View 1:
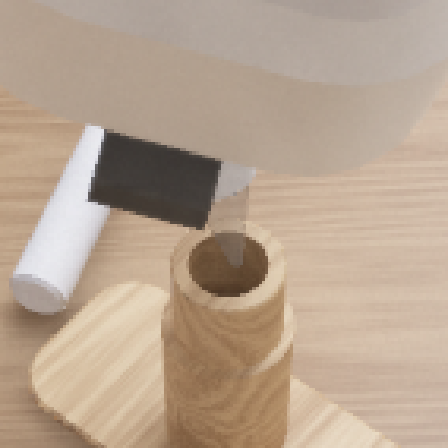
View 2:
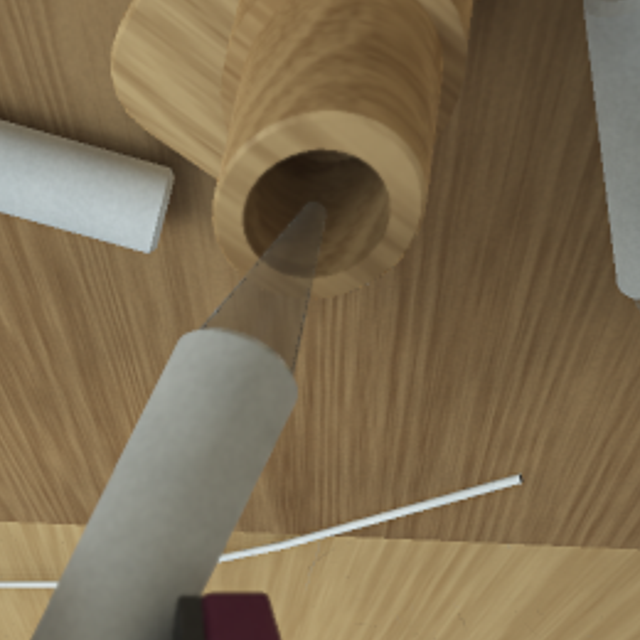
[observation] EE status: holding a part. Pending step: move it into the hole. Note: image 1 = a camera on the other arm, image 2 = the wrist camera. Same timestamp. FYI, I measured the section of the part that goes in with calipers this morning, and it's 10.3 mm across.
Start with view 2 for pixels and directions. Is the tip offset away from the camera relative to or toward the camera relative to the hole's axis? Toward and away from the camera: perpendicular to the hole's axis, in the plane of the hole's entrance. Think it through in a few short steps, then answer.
View 2: tip at (316, 210), hole at (314, 218)
View 1: tip at (236, 263), hole at (228, 264)
Let g be the gap along the axis, d the offset away from view 2's camera, and s the offset to the right in view 2
s ≈ 0.0 mm
In view 2 it looks -0.7 mm out along the axis: 0.64 g + 0.77 d = -0.7
In view 1 it looks 1.3 mm across the axis (right is positive): -1.0 d - 0.08 s = 1.3
Solving: g = 0.5 mm, d = -1.3 mm
Answer: Toward

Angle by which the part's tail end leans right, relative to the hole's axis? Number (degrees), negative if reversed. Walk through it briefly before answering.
Tip at (316, 210)
30 mm back along its center line: (177, 493)
If it were straight, that would be at (268, 480)
The difference has a component of 91.5 px left
At about 11.49 px/mm, that's 91.5 / 11.49 = 8.0 mm
Its tail end leans asin(8.0 / 30) = 15° that way, so its tip points right
Answer: -15

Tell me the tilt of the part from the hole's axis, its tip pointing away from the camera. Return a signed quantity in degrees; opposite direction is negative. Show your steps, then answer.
If it were straight, the part would be seen about 40° from end-on
It's seen about 53° from end-on
Its tail end leans 53 - 40 = 13° away from the camera, so its tip points toward the camera
Answer: -13
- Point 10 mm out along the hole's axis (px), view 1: (228, 227)
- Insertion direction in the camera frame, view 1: [0.03, 0.49, 0.87]
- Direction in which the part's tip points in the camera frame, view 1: [0.20, 0.71, 0.67]
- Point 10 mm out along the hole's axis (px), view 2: (300, 300)
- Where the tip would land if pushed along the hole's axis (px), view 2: (316, 206)
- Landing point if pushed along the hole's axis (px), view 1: (236, 264)

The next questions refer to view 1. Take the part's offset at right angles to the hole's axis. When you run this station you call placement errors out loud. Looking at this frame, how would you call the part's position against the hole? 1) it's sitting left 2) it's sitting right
2

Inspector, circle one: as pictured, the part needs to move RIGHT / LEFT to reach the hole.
Left
